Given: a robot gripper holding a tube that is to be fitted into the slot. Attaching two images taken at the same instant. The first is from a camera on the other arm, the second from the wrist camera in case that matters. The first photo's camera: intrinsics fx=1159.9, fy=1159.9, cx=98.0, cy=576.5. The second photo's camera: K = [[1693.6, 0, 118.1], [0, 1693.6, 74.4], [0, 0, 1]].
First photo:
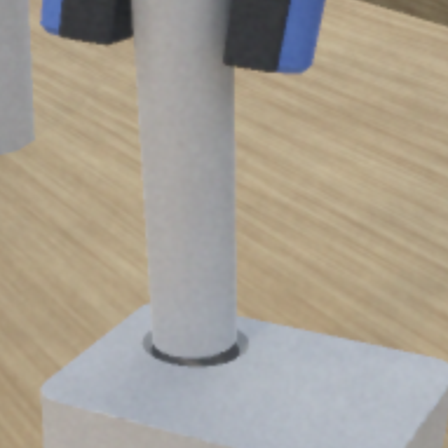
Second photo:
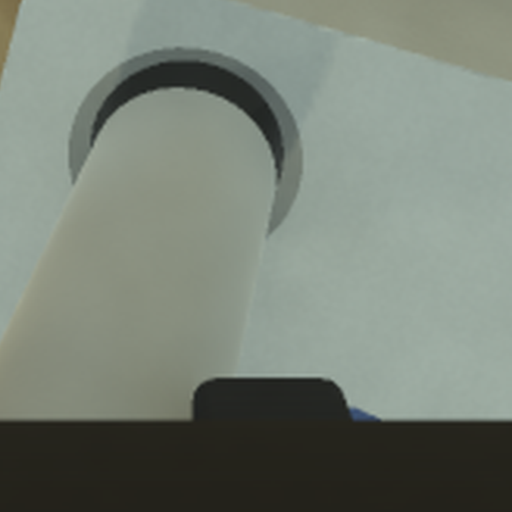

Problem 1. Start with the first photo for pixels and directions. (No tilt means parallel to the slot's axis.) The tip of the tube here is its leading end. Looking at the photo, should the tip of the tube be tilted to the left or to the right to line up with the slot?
To the left.
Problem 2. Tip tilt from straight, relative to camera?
1.8° away from the camera.
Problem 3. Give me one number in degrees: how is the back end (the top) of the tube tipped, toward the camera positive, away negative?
+1.8°
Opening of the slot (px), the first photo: [195, 342]
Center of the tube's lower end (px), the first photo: [194, 341]
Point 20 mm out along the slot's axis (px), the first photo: [198, 257]
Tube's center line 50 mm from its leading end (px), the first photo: [186, 114]
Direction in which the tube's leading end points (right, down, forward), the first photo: [0.08, 0.78, 0.62]
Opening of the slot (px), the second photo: [184, 159]
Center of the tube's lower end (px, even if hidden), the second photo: [184, 171]
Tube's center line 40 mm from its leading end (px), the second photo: [117, 368]
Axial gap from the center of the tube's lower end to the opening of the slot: 0.8 mm
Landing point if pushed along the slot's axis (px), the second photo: [184, 168]
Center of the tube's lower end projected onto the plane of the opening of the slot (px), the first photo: [194, 344]
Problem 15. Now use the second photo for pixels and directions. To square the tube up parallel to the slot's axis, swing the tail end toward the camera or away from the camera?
Toward
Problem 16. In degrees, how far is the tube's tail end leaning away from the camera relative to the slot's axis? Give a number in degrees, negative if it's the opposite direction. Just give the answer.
2.9
